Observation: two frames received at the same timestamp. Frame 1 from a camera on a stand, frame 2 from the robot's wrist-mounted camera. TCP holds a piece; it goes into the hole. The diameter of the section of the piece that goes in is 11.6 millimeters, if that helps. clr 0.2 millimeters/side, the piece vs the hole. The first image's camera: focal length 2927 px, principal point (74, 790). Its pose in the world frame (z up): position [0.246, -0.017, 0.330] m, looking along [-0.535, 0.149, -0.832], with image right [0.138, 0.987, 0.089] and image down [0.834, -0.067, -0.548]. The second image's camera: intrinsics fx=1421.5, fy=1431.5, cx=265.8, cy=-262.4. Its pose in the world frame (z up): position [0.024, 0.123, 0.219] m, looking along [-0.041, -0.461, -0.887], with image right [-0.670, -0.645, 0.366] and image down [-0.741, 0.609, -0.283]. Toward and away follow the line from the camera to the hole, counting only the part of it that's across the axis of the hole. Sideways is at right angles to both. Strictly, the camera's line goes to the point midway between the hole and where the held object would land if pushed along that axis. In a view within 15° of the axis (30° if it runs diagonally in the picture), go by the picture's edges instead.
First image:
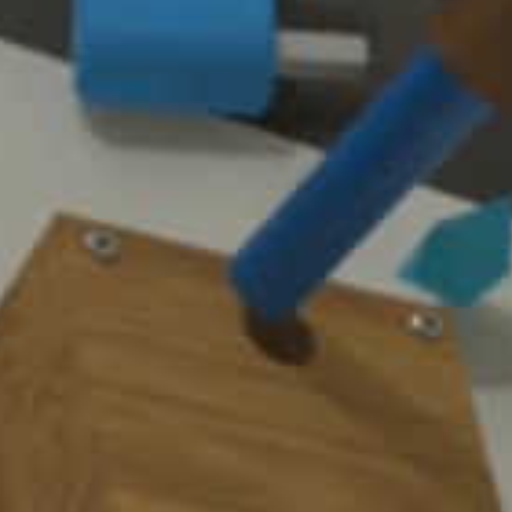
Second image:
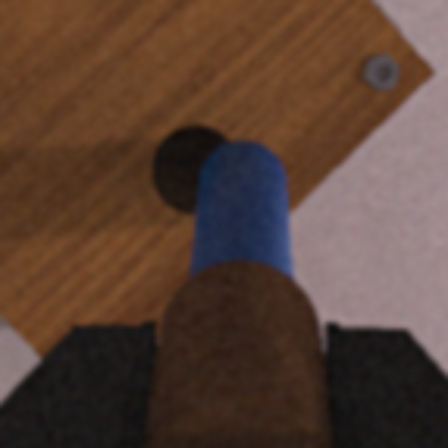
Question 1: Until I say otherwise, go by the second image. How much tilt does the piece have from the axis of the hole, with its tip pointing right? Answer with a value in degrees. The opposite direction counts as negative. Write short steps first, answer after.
Tip at (243, 182)
50 mm back along its center line: (240, 349)
If it were straight, that would be at (288, 318)
The difference has a component of 55.2 px left
At about 10.23 px/mm, that's 55.2 / 10.23 = 5.4 mm
Its rear end leans asin(5.4 / 50) = 6° that way, so its tip points right
Answer: +6

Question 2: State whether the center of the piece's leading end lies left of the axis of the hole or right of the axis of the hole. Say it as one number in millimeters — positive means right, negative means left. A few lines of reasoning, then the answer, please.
Tip at (243, 182), hole at (195, 169)
Gap along the axis ≈ 2.6 mm
Pushed straight in, it lands at (241, 177)
Its miss has a component of 42.2 px right
Scale that way ≈ 7.45 px/mm
Offset = 42.2 / 7.45 = 5.7 mm
Answer: +5.7

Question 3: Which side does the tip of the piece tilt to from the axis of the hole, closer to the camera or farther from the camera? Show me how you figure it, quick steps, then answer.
Tip at (243, 182)
50 mm back along its center line: (240, 349)
If it were straight, that would be at (288, 318)
The difference has a component of 15.6 px farther from the camera
At about 10.26 px/mm, that's 15.6 / 10.26 = 1.5 mm
Its rear end leans asin(1.5 / 50) = 2° that way, so its tip points closer to the camera
Answer: Closer

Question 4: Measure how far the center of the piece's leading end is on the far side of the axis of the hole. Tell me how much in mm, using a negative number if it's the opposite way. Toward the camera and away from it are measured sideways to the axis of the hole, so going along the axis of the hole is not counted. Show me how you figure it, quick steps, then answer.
The second image: tip at (243, 182), hole at (195, 169)
The first image: tip at (259, 288), hole at (279, 333)
Let g be the gap along the axis, d the offset away from the second image's camera, and s the offset to the right in the second image
s ≈ 5.7 mm
In the second image it looks 3.1 mm out along the axis: 0.25 g + 0.97 d - 0.05 s = 3.1
In the first image it looks 3.2 mm out along the axis: 0.8 g + 0.59 d - 0.1 s = 3.2
Solving: g = 2.6 mm, d = 2.8 mm
Answer: +2.8

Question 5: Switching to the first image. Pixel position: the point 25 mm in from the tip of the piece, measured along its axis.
(368, 172)

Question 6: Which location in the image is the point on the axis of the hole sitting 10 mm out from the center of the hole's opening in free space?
(315, 286)

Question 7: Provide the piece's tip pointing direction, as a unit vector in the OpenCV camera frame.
[-0.54, 0.50, 0.68]

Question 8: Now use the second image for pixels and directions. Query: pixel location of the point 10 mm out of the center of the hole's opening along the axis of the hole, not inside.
(199, 189)

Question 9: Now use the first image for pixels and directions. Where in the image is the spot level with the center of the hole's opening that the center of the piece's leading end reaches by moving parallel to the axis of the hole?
(250, 300)

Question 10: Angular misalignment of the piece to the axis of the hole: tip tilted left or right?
Left
